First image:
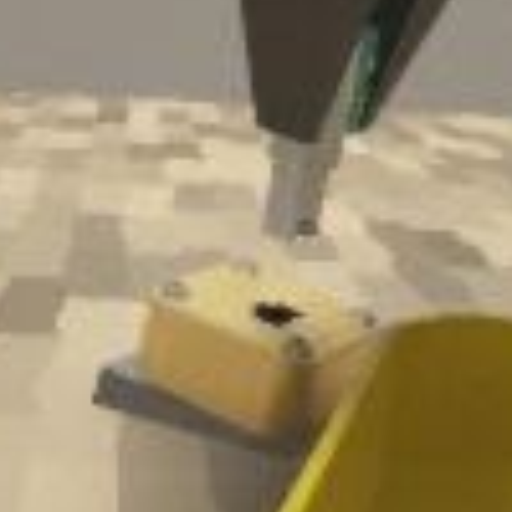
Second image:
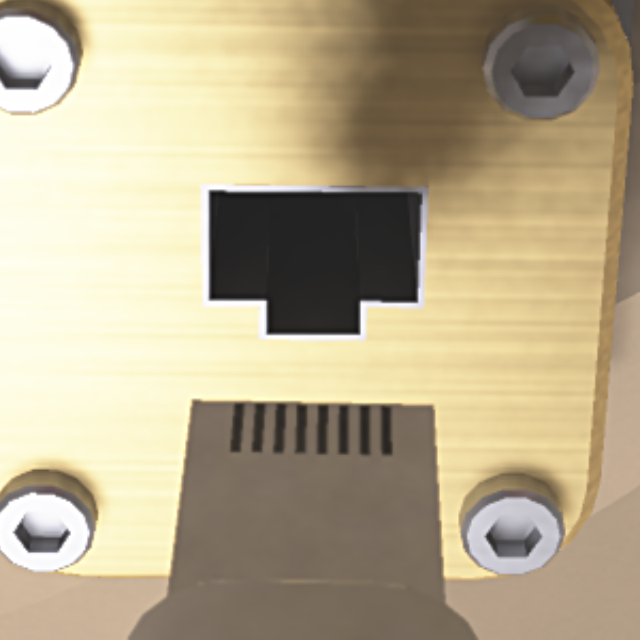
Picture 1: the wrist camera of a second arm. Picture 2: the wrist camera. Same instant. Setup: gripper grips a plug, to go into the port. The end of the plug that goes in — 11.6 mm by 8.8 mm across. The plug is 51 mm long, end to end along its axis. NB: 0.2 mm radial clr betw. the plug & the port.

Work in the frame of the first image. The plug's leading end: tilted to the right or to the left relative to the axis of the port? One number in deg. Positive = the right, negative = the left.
4

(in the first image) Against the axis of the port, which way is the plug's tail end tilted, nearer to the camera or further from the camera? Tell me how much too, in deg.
3° further
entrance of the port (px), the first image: (277, 314)
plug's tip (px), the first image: (290, 234)
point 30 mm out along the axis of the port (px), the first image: (312, 180)
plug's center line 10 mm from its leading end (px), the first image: (298, 187)
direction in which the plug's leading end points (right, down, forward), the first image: [-0.16, 0.96, 0.23]
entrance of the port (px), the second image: (314, 246)
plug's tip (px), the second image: (312, 452)
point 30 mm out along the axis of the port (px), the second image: (314, 590)
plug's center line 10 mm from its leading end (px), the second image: (307, 603)
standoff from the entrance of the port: 17.5 mm
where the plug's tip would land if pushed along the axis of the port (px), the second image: (312, 274)
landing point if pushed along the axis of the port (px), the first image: (270, 311)
